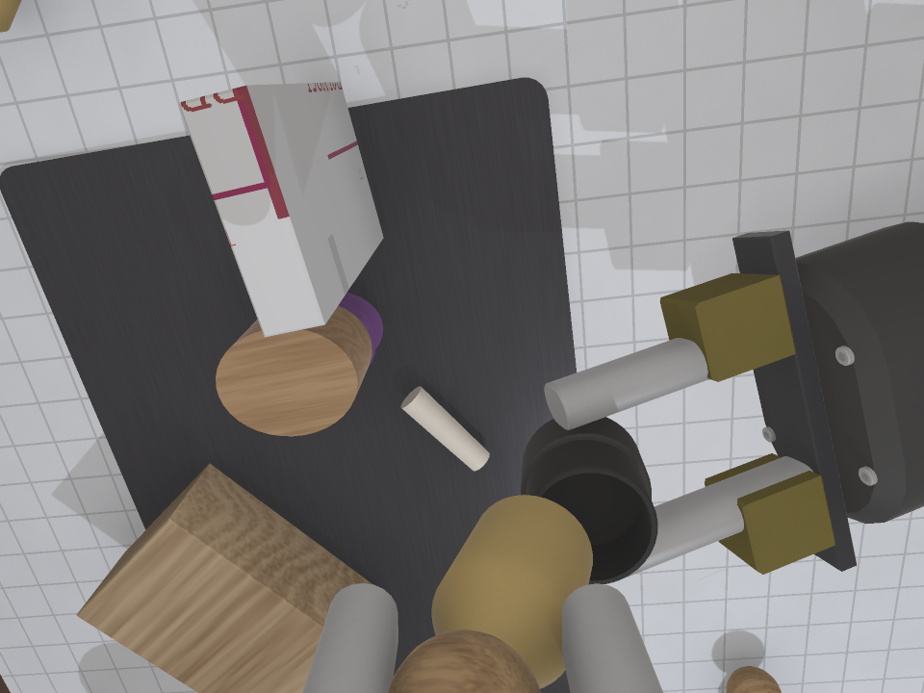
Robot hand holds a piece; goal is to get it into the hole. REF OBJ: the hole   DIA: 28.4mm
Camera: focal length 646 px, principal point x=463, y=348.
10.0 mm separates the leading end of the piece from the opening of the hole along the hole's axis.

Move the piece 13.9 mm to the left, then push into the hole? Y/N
No. That move goes the wrong way. Tilt the piece's tail end 11 deg to the right and 2 deg away from the viewer, pivoting on its leading end. Move the piece 13.9 mm to the right. Then slide it straight in.
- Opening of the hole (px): x=590, y=528
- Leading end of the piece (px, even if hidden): x=531, y=550
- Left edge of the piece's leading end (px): x=476, y=547
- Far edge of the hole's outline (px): x=594, y=580
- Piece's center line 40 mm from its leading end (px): x=484, y=668
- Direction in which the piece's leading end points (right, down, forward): [0.30, -0.20, 0.93]
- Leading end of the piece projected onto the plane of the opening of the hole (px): x=532, y=528
